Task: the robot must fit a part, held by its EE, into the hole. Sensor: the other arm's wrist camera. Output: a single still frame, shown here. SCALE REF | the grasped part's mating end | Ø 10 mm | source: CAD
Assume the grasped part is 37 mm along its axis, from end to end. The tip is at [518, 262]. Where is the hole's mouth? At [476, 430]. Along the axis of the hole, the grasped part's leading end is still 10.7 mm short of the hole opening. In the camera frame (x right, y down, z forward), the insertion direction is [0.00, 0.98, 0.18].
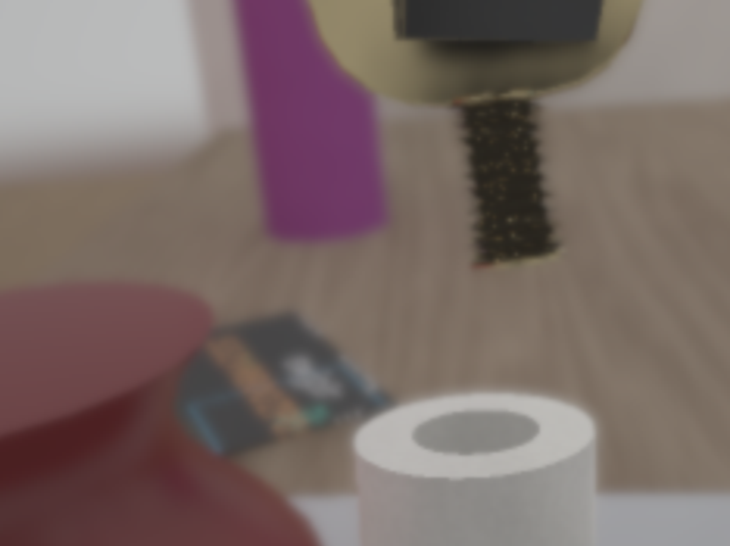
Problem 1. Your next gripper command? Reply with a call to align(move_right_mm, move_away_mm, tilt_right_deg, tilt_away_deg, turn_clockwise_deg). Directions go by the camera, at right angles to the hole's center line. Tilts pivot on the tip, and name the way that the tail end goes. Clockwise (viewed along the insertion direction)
align(-4.1, -16.7, 6, -6, 0)
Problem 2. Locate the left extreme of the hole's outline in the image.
[411, 434]
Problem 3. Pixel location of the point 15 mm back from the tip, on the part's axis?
[497, 106]
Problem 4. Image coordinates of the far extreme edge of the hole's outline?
[477, 409]
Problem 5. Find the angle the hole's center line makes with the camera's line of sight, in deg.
69.8
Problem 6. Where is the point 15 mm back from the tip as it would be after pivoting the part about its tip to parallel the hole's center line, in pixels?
[514, 105]
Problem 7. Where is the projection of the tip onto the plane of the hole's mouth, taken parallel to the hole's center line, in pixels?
[520, 369]
